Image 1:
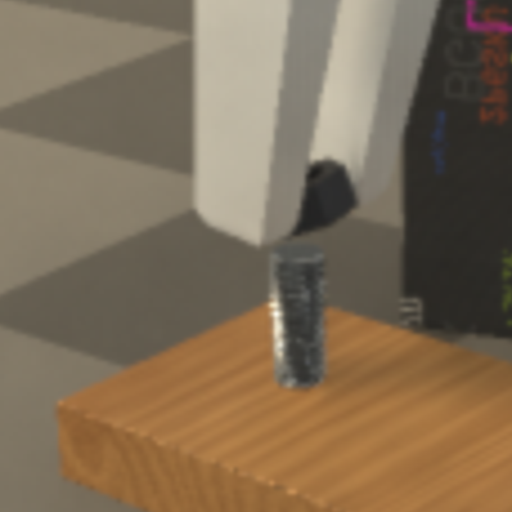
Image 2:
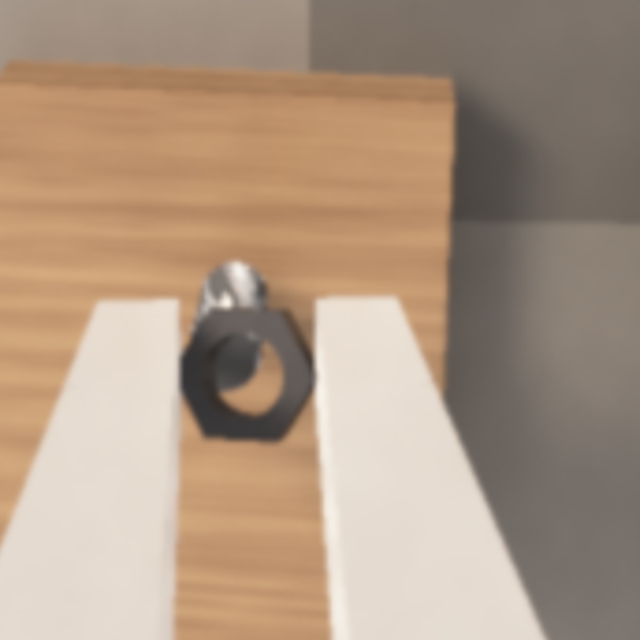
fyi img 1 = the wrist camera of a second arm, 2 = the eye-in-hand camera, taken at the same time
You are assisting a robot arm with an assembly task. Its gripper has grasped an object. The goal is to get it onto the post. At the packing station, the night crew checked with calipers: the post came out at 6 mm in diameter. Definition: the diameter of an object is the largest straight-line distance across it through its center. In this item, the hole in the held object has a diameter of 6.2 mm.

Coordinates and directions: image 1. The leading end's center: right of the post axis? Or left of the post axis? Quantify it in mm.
1.6 mm right
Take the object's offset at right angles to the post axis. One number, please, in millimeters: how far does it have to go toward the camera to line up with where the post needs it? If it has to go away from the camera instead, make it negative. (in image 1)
+1.9 mm
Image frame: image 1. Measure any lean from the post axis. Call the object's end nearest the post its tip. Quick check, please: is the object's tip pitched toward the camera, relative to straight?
Yes
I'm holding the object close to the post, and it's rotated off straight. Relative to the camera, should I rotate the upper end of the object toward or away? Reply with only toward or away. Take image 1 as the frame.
toward
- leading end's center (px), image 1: [311, 220]
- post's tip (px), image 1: [297, 251]
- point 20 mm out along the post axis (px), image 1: [294, 76]
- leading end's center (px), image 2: [253, 371]
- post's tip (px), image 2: [223, 357]
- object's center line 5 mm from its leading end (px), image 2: [242, 375]
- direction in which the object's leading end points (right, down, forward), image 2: [0.20, 0.17, 0.96]
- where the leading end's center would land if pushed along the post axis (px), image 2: [255, 358]
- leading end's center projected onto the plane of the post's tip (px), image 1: [311, 244]
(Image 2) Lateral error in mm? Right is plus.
2.5 mm
